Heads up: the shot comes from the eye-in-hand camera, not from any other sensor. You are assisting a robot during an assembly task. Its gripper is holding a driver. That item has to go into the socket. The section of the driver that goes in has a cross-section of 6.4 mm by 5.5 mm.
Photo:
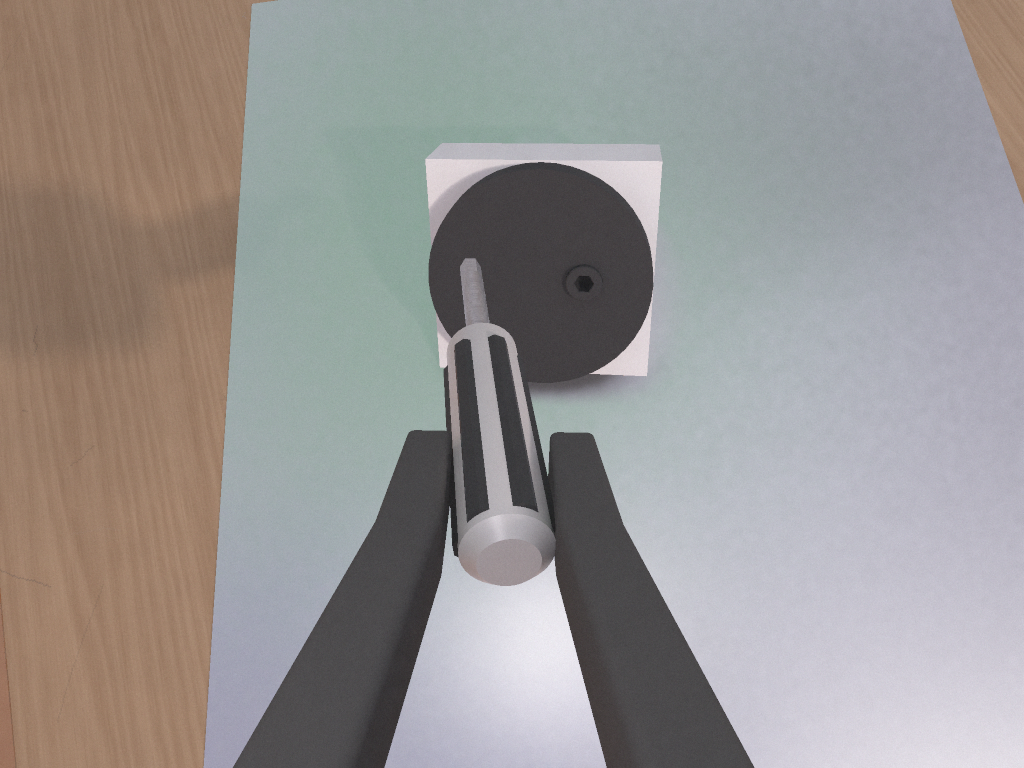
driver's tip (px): [470, 266]
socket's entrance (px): [583, 284]
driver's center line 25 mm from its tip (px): [475, 304]
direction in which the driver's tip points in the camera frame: [-0.10, -0.55, 0.83]
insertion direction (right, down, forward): [0.13, -0.47, 0.87]
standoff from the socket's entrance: 43.5 mm
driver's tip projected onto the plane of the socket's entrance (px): [491, 225]

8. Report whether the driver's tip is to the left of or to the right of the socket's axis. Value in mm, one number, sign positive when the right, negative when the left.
-37.8

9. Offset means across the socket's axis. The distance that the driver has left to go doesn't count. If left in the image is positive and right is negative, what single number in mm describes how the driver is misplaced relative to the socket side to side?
+37.8 mm

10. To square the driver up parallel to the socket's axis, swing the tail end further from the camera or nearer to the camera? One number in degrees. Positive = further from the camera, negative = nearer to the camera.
-1

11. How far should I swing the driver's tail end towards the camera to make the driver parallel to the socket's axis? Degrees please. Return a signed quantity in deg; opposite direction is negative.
1

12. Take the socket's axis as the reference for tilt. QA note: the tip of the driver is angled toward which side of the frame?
Left

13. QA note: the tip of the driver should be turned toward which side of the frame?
Right

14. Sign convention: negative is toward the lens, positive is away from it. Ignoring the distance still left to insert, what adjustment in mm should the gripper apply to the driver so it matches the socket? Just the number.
11.0

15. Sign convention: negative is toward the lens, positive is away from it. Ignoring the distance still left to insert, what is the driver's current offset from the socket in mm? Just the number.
-11.0
